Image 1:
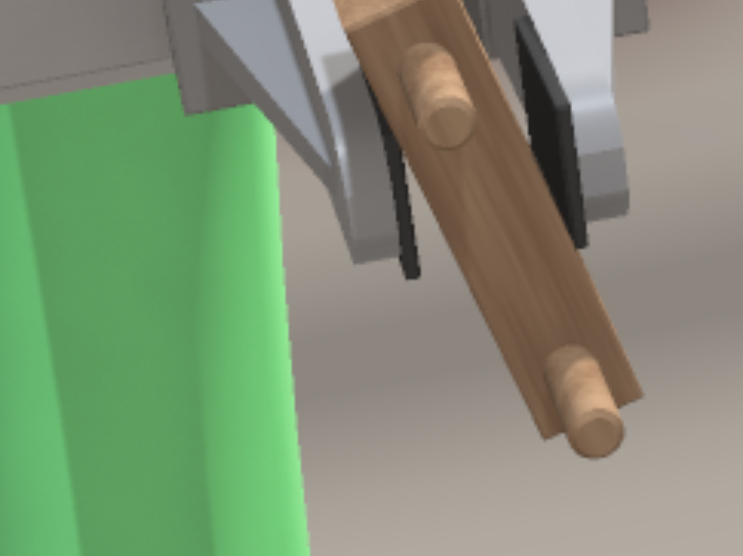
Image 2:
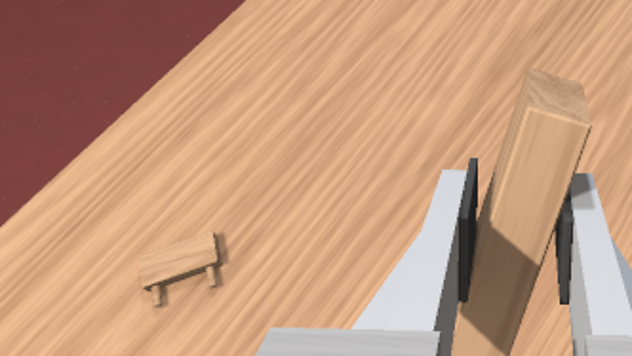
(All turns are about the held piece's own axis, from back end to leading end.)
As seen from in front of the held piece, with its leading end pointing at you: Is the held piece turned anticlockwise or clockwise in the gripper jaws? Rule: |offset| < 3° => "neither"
anticlockwise
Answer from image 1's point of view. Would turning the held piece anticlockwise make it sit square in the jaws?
no
